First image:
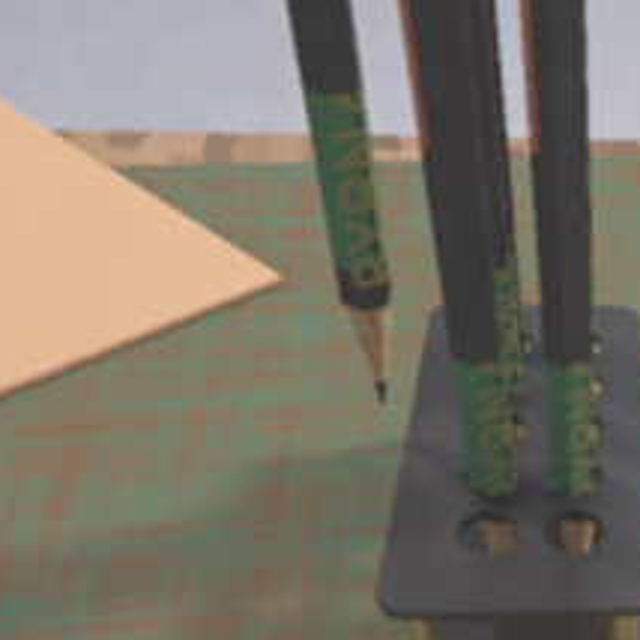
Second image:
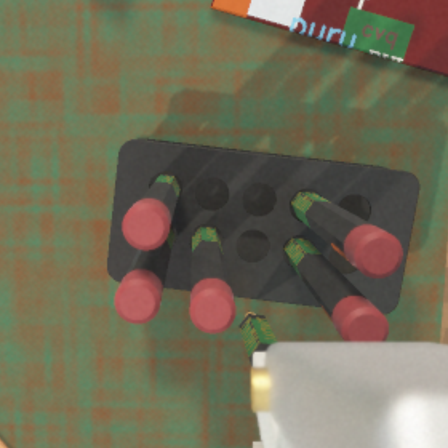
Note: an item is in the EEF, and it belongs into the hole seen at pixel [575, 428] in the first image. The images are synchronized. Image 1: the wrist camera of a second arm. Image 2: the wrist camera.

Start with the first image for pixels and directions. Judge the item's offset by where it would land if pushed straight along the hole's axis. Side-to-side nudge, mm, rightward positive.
34 mm
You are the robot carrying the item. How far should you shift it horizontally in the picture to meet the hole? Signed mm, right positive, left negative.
+34 mm
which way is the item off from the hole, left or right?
left
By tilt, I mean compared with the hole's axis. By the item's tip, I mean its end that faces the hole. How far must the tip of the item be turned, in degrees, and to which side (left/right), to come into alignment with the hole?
3 degrees, right
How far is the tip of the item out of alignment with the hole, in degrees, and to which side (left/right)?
3 degrees, left
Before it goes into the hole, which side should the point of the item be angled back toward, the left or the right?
It should be angled back toward the right.
